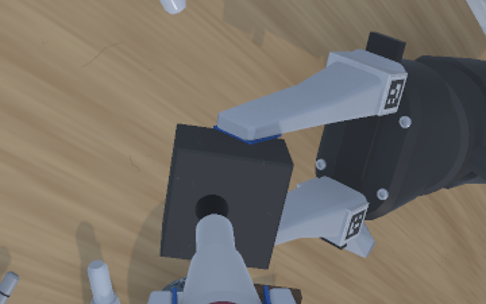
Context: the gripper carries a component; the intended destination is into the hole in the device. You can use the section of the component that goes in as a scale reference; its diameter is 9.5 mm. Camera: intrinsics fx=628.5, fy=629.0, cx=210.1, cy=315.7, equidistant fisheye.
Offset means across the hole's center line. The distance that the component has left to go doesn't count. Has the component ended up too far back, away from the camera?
No
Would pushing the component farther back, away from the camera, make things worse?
No
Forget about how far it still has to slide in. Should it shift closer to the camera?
No
